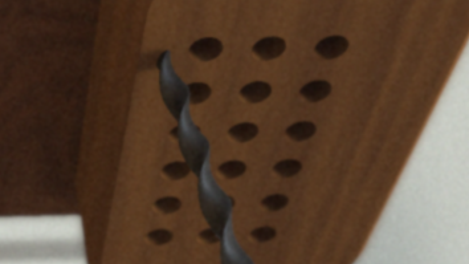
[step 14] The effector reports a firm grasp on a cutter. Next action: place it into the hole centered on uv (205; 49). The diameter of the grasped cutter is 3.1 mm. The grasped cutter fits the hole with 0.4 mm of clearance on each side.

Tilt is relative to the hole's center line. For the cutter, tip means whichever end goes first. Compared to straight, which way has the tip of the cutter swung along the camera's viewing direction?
Toward the camera

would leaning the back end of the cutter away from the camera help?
no

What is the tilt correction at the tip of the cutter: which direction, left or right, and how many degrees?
Right, 5°

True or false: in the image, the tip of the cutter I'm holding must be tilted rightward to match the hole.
True

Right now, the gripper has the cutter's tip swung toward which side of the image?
Left

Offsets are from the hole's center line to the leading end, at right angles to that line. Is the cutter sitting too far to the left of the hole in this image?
Yes

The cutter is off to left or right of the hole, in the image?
Left

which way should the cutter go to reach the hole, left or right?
right
